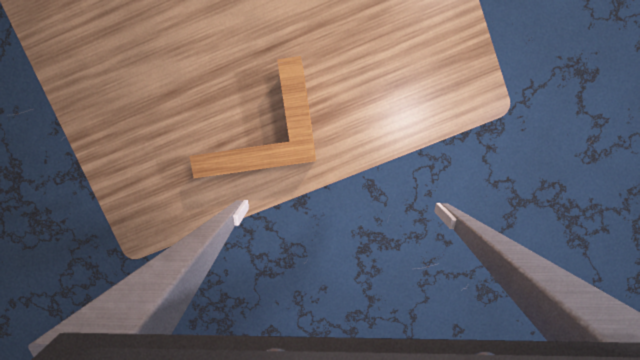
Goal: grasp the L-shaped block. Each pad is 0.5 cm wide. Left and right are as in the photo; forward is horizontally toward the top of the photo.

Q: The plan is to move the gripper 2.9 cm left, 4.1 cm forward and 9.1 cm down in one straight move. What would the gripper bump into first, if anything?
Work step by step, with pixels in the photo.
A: Path of the gripper's tip: (341, 205) to (298, 135)
Height above the table: 11.8 cm to 2.7 cm
Nothing is in the way.
Answer: Nothing
